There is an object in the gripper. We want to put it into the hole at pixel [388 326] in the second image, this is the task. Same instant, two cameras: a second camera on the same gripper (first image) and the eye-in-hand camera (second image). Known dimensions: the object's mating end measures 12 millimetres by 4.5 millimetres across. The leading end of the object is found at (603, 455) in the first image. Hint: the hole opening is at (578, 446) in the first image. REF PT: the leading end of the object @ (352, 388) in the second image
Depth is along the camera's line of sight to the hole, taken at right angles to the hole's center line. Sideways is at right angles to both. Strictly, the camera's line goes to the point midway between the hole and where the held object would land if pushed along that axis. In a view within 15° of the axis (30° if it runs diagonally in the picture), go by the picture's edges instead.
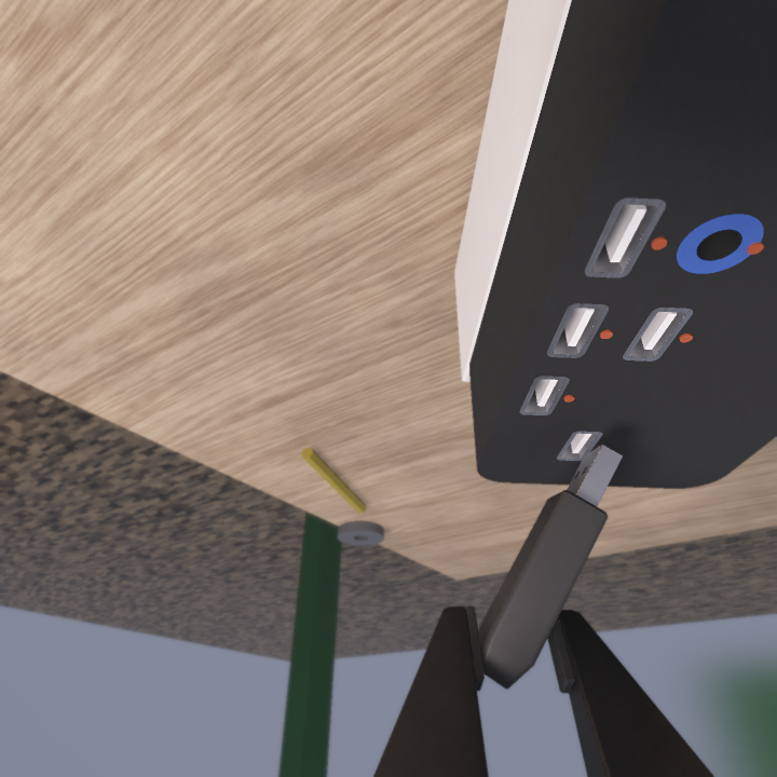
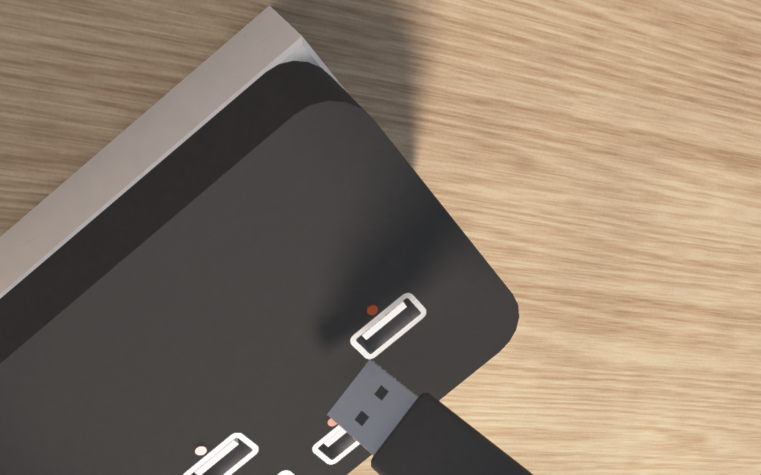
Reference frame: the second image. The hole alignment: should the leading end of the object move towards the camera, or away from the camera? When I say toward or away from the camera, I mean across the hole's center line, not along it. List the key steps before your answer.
The second image: leading end at (352, 388), hole at (388, 326)
The first image: leading end at (603, 455), hole at (578, 446)
Let g be the gap along the axis, d the offset away from the second image's camera, and s the offset to the right in the second image
s ≈ -10.5 mm
In the second image it looks 6.3 mm out along the axis: 0.58 g + 0.81 d + 0.05 s = 6.3
In the first image it looks 2.5 mm out along the axis: 0.89 g - 0.28 d + 0.35 s = 2.5
Solving: g = 7.8 mm, d = 2.8 mm
Answer: Towards
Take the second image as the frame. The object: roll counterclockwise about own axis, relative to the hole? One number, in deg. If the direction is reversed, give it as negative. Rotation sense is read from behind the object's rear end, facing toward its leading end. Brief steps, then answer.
Across its leading end, its midline runs from (330, 416) to (373, 360)
Matched to the hole, that would run from (330, 416) to (373, 360)
So it's rolled about 0°
Answer: 0
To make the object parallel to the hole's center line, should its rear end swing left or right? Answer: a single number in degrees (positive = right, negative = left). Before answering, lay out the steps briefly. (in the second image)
Leading end at (352, 388)
20 mm back along its center line: (440, 462)
If it were straight, that would be at (384, 467)
The difference has a component of 52.6 px right
At about 6.49 px/mm, that's 52.6 / 6.49 = 8.1 mm
Its rear end leans asin(8.1 / 20) = 24° that way, so its leading end points left
Answer: -24
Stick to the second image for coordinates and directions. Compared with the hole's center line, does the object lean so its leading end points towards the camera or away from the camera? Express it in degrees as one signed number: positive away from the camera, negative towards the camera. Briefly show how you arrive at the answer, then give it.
If it were straight, the object would be seen about 39° from end-on
It's seen about 66° from end-on
Its rear end leans 66 - 39 = 27° away from the camera, so its leading end points towards the camera
Answer: -27
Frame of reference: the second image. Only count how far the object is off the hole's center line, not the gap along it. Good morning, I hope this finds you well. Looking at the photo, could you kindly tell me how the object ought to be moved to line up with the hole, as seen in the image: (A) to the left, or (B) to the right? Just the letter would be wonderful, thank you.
B
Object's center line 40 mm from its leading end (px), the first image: (511, 632)
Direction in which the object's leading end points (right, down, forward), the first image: [0.53, -0.81, 0.24]
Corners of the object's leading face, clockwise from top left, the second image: (369, 357), (377, 364), (335, 418), (325, 413)
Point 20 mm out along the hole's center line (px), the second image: (424, 391)
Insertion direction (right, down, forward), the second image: [-0.27, -0.41, 0.87]
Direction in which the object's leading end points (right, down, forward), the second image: [-0.73, -0.49, 0.48]
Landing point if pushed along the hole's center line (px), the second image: (341, 363)
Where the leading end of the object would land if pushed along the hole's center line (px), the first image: (596, 422)
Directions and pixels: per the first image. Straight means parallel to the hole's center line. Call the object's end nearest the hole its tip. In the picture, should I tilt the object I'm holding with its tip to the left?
Yes
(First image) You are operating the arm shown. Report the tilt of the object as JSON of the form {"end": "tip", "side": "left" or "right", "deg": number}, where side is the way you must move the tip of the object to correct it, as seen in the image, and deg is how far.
{"end": "tip", "side": "left", "deg": 35}
